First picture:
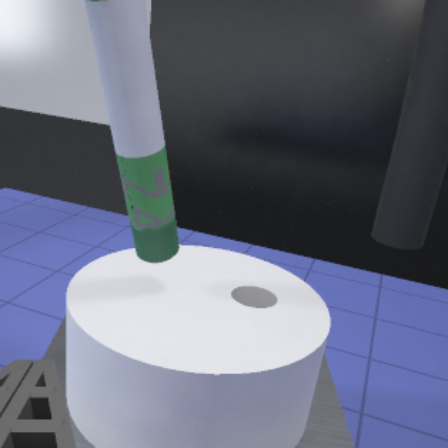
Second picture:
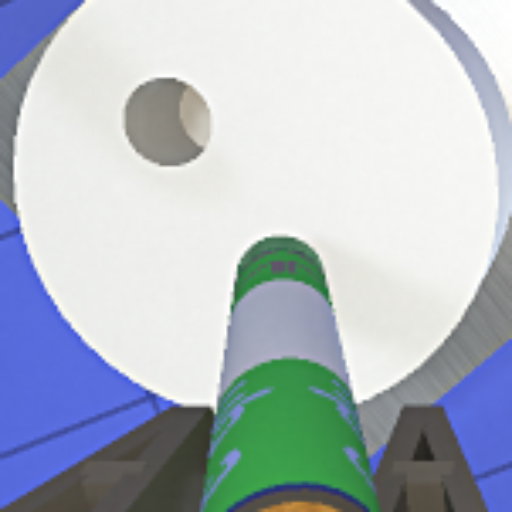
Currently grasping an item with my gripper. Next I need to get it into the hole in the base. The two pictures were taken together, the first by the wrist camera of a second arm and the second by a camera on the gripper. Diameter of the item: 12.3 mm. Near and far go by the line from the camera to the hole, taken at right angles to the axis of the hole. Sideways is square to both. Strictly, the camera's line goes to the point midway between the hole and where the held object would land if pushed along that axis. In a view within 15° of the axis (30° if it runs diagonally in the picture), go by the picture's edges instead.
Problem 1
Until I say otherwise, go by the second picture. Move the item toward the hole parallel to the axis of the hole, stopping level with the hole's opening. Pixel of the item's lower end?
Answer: [301, 260]

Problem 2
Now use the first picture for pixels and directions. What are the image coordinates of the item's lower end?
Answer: [158, 252]

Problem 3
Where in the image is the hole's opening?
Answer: [254, 296]

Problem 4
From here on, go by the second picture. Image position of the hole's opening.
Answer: [167, 122]

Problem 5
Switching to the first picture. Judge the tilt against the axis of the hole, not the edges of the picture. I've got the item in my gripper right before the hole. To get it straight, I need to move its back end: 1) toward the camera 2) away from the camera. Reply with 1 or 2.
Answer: 2

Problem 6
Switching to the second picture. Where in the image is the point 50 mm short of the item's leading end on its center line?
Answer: [284, 374]

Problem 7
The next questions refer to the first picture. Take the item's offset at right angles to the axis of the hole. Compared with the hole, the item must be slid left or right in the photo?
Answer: Right

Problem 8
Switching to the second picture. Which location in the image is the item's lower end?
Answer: [280, 276]

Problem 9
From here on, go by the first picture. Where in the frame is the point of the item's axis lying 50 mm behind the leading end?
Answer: [127, 72]

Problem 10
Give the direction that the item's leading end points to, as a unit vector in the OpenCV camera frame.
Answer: [0.12, 0.79, 0.61]

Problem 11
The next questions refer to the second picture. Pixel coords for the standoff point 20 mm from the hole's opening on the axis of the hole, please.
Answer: [108, 133]

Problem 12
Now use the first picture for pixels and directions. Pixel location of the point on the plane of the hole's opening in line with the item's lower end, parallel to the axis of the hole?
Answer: [155, 286]

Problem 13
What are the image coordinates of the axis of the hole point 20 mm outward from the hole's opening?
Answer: [265, 232]

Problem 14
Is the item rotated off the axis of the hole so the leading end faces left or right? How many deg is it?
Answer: right, 10°

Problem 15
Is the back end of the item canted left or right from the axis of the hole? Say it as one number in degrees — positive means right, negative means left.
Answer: -10

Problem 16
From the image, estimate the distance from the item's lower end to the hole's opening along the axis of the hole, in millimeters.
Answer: 11 mm

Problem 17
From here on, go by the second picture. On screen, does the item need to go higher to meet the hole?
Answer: Yes

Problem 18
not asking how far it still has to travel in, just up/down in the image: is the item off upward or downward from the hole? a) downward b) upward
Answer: a
